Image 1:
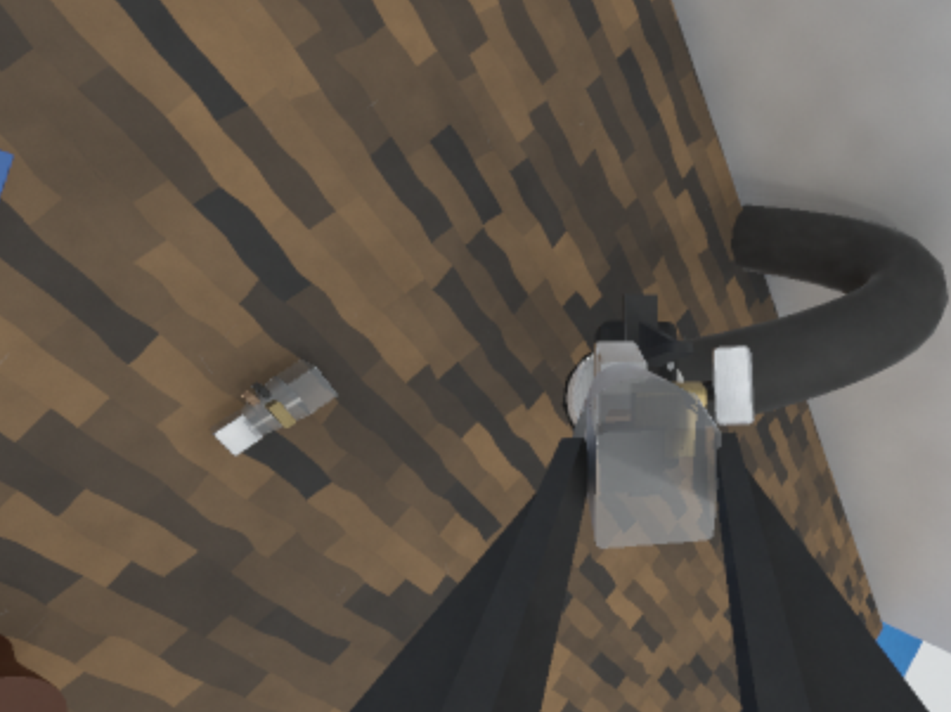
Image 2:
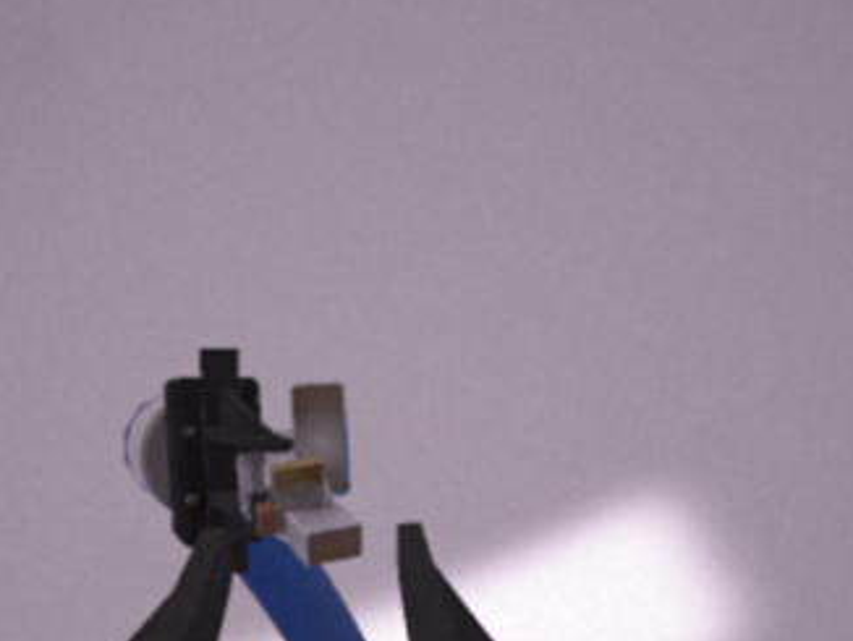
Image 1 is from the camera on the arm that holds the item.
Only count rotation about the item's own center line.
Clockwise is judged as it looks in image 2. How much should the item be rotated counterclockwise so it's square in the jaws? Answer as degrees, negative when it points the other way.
-5
